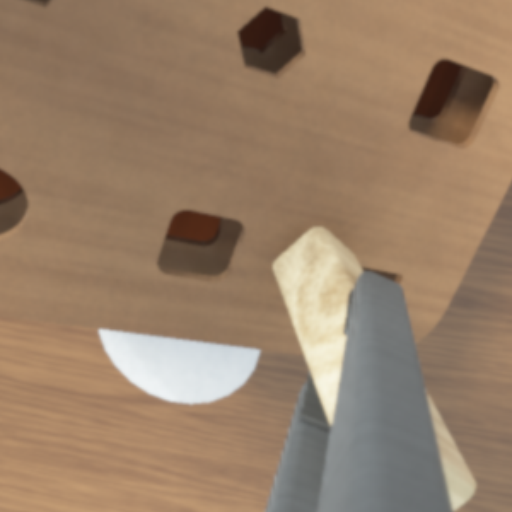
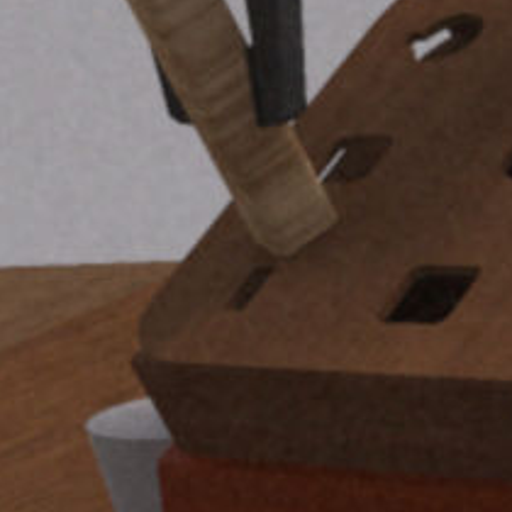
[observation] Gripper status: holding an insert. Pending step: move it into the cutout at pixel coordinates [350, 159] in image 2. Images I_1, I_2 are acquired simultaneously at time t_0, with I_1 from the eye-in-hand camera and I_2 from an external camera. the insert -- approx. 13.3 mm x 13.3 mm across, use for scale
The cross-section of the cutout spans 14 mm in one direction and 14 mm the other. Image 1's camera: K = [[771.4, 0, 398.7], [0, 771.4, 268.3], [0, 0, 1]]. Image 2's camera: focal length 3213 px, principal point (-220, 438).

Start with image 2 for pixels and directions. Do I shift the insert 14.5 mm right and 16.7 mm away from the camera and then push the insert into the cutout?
No. Twist the insert 27.6 degrees counterclockwise, as seen from its rear end. Then make that move, and slide it straight in.
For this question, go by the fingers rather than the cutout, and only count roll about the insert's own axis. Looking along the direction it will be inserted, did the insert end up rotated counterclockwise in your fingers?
No
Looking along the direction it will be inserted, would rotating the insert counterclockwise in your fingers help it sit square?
Yes
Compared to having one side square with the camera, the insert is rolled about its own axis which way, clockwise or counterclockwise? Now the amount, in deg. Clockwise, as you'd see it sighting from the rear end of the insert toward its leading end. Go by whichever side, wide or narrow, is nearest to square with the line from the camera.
Counterclockwise, 15.0 degrees
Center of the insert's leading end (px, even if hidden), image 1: (314, 261)
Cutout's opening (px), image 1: (201, 247)
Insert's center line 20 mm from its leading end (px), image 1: (341, 321)
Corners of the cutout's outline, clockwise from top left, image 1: (174, 206), (249, 222), (226, 284), (153, 272)
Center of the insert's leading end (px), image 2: (297, 230)
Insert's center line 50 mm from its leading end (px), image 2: (180, 8)
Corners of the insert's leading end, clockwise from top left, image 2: (256, 240), (309, 203), (339, 221), (285, 258)
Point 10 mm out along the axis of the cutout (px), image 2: (329, 117)
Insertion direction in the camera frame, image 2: [0.47, 0.74, 0.48]
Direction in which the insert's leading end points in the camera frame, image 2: [0.48, 0.75, 0.45]
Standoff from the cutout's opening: 1.1 mm
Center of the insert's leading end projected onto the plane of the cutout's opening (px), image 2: (299, 235)
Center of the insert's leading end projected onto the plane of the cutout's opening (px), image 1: (312, 259)
